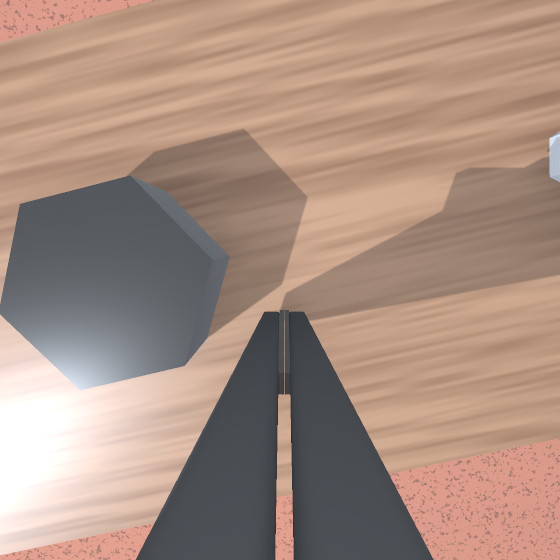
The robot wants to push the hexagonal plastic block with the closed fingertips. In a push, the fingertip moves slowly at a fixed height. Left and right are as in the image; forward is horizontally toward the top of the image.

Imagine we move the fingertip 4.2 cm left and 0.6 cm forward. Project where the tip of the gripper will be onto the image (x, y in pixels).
[178, 303]

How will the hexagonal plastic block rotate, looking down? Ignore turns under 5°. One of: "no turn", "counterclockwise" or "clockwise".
clockwise
